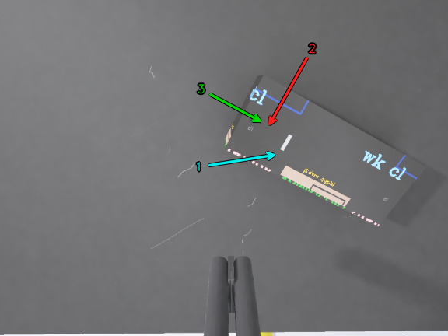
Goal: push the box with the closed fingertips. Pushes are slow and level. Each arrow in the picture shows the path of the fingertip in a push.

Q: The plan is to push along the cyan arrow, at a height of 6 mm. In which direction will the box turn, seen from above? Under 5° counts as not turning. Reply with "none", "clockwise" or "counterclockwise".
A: clockwise
